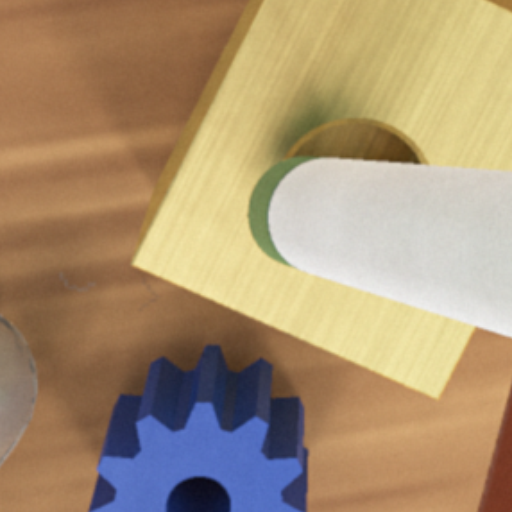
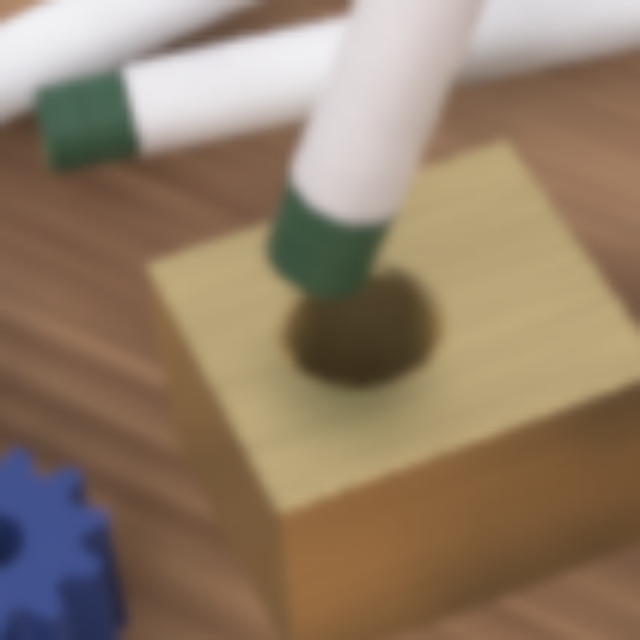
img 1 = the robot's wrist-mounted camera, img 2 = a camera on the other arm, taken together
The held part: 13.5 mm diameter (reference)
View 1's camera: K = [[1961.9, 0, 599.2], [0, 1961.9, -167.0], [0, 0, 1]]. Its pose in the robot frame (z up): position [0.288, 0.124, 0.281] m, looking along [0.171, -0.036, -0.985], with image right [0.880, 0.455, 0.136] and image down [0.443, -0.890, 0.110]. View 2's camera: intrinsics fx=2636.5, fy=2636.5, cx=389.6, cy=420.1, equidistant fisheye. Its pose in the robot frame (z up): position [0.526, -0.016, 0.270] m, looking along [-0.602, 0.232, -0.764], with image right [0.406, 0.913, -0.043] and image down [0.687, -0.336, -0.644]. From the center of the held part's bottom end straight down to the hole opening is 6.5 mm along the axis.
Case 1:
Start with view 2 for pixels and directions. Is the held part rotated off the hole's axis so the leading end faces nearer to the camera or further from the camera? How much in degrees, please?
1 degree nearer

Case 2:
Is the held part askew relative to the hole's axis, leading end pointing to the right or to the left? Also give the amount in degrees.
19 degrees left

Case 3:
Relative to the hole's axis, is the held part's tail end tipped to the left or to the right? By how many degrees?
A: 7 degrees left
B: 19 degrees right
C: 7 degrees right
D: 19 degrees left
B

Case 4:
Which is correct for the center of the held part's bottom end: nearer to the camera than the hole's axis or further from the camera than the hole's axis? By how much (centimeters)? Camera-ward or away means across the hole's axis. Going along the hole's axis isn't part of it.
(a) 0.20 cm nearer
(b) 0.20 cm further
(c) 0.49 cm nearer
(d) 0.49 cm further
d

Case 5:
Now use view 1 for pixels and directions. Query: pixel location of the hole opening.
(354, 196)

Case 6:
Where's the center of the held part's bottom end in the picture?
(299, 211)

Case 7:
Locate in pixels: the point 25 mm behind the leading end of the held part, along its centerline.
(348, 220)

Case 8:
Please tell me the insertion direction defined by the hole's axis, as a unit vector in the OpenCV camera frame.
[-0.14, -0.11, 0.98]

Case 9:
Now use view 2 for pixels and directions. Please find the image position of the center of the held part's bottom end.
(315, 262)

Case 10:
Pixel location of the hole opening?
(360, 325)

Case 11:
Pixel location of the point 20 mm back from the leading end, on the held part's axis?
(362, 144)

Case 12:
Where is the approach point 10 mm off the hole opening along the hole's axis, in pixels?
(356, 268)

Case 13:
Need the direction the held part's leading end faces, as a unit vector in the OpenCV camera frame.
[-0.29, 0.65, 0.71]

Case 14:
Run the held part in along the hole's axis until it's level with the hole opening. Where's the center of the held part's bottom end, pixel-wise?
(319, 298)

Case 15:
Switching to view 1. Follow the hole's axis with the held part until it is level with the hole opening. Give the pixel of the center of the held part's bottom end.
(300, 196)

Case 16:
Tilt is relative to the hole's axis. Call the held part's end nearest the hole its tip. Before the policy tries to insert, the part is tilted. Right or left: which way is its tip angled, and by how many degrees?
Left, 13 degrees

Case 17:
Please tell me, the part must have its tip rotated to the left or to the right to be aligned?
To the right.
